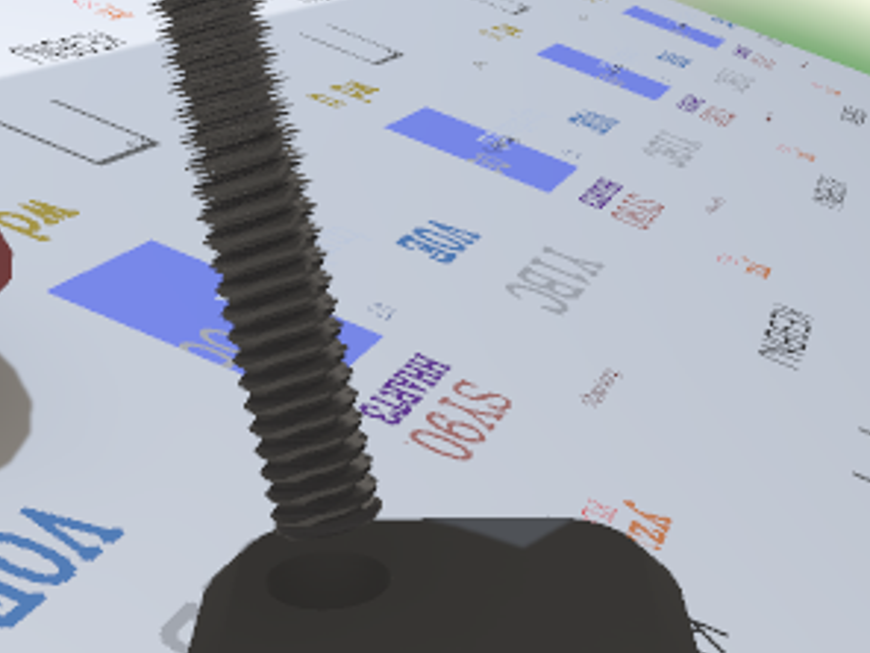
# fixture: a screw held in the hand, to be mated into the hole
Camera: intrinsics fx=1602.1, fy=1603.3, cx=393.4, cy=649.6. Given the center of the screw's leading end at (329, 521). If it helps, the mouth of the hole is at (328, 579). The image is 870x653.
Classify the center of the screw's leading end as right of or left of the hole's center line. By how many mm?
right, 0.2 mm

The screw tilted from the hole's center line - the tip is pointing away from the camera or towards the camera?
towards

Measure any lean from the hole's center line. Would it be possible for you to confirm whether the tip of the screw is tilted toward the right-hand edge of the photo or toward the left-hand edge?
It is tilted toward the right-hand edge.
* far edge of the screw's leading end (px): (329, 505)
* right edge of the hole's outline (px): (391, 576)
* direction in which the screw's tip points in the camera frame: [0.20, 0.91, 0.37]
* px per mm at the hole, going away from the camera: 8.5
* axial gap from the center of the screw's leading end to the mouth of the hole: 3.5 mm
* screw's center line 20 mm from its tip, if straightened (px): (309, 131)
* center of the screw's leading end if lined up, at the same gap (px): (325, 520)
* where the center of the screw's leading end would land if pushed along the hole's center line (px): (332, 579)
